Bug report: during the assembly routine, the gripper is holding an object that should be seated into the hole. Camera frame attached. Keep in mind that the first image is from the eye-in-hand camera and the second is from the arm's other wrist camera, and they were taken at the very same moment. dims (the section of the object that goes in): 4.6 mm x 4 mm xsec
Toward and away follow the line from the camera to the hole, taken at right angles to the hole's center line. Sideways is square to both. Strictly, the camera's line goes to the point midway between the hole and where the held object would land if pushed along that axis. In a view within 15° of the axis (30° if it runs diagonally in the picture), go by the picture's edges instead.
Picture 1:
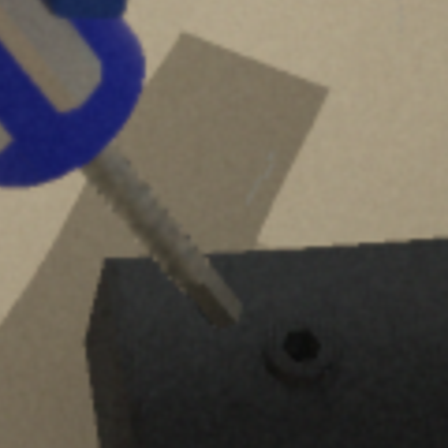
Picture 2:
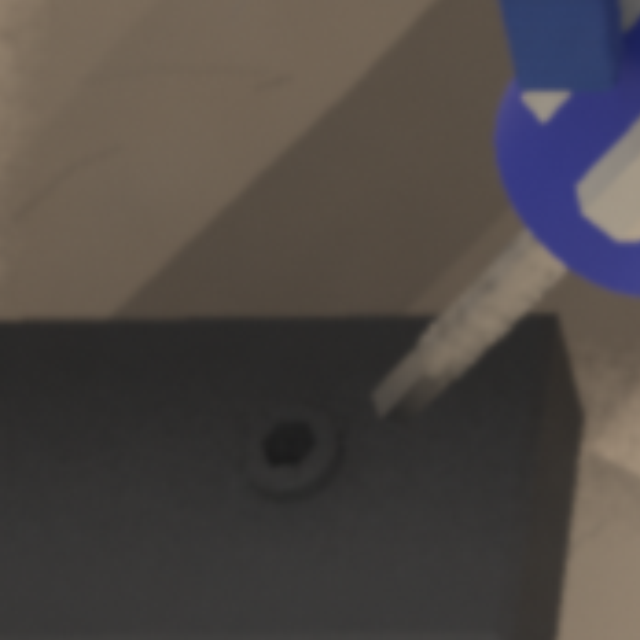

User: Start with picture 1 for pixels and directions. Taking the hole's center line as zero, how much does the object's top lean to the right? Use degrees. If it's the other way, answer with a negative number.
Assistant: -31
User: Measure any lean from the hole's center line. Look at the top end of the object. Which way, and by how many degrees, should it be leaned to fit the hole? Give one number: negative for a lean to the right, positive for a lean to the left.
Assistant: -31°
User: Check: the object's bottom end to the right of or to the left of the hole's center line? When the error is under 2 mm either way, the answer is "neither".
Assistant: Left
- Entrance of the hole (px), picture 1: (301, 345)
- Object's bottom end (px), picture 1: (225, 314)
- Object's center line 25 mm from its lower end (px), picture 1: (132, 200)
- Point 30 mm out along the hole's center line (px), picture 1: (367, 188)
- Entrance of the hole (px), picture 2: (288, 443)
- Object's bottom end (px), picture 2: (395, 402)
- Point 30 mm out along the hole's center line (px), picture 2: (197, 248)
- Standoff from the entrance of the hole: 7 mm
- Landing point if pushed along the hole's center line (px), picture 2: (412, 446)
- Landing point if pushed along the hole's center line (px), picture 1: (213, 349)
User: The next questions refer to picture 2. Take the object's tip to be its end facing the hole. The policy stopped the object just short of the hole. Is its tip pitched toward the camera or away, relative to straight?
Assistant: Its tip is pitched away from the camera.
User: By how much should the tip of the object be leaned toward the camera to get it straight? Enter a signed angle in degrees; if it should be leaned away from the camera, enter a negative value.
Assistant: 21°
